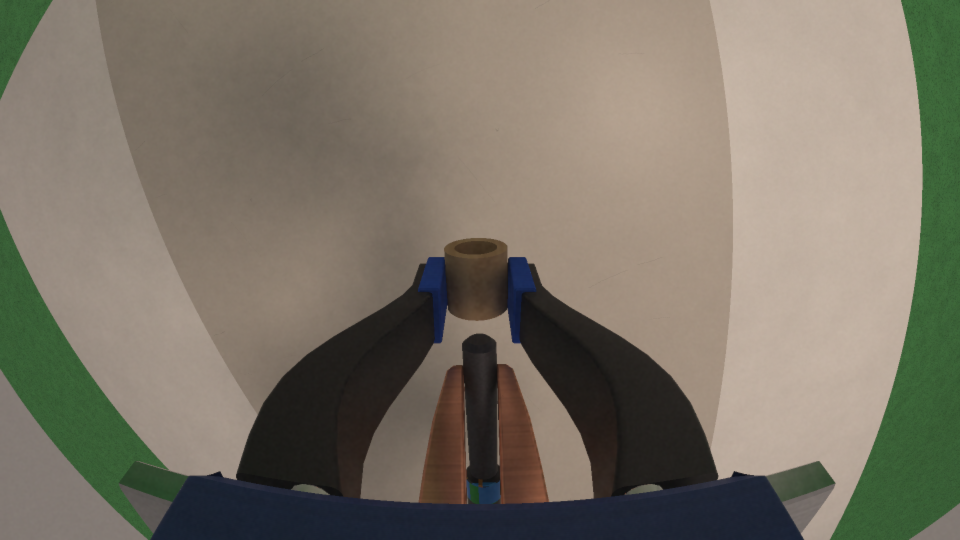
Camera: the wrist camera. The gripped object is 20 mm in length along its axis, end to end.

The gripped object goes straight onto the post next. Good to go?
Yes. It's lined up and straight, so guide it straight on.
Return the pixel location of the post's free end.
[479, 339]
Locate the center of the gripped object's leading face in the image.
[477, 306]
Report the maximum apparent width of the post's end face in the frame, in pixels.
23 px
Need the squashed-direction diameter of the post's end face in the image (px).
12 px
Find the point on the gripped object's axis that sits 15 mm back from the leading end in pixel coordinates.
[476, 262]
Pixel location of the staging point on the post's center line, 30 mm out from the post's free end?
[475, 252]
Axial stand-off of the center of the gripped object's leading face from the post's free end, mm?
11.9 mm
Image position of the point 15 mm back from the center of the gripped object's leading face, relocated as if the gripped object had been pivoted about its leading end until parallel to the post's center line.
[476, 262]
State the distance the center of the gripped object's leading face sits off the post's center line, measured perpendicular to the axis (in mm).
0.0 mm
